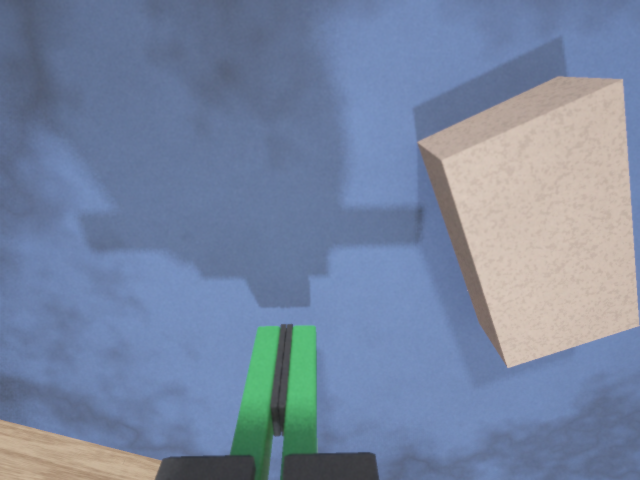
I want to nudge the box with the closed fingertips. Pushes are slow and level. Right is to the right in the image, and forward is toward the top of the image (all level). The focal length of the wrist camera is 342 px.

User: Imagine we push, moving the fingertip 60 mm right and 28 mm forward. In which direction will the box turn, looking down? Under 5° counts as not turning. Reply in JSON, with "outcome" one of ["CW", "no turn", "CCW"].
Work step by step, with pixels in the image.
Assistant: The push goes from (287, 337) to (503, 256).
In the image, it goes mostly right.
The center of mass is at (530, 235). Projected to the push's height, it's at (539, 242).
The push's line passes through the center of mass.
Pushing right, through the center of mass, slides it with almost no turn.
Answer: {"outcome": "no turn"}
